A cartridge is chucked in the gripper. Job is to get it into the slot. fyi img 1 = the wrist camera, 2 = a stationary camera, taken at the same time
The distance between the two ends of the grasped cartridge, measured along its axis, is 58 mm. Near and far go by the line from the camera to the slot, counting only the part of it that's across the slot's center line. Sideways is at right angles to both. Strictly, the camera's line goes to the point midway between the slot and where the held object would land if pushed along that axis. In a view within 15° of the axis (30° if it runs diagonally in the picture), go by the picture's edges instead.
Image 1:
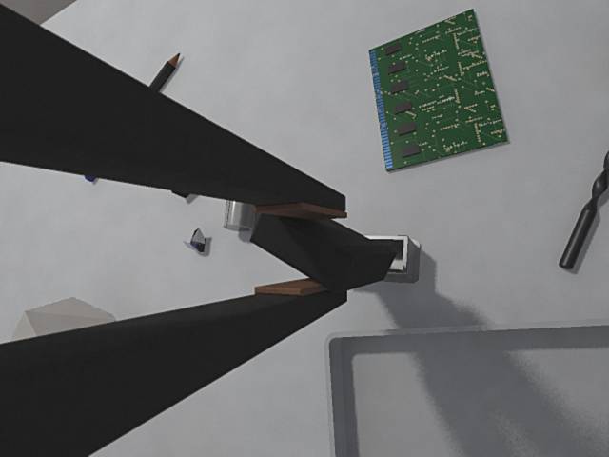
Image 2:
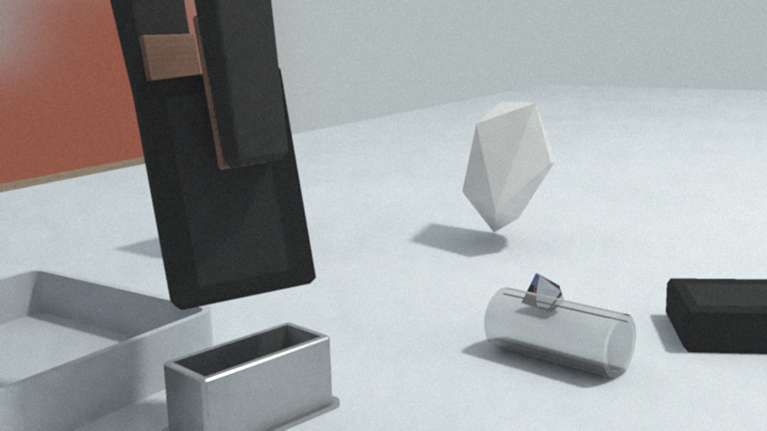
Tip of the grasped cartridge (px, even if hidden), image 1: (355, 247)
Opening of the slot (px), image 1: (364, 253)
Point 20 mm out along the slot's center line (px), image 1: (351, 245)
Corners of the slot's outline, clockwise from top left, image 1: (331, 238), (404, 239), (402, 269), (328, 265)
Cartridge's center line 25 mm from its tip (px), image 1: (335, 247)
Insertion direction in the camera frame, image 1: [0.44, 0.24, 0.86]
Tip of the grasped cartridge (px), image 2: (243, 294)
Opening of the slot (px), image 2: (249, 348)
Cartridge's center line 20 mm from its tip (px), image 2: (230, 219)
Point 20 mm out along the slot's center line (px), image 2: (244, 276)
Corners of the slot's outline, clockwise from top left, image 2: (172, 362), (287, 324), (321, 336), (205, 376)
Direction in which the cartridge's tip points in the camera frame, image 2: [0.16, 0.98, 0.07]
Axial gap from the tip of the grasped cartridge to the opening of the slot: 15.2 mm
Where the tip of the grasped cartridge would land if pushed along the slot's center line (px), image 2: (247, 349)
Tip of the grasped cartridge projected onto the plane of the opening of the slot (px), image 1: (365, 253)
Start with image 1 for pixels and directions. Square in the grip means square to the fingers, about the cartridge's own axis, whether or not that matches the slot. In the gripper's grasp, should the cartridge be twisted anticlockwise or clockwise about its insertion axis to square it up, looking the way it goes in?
Anticlockwise
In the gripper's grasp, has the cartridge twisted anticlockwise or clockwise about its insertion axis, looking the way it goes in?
Clockwise
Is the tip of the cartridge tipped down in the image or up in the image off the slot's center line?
Up
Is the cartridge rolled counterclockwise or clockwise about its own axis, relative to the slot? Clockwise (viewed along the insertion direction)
Clockwise
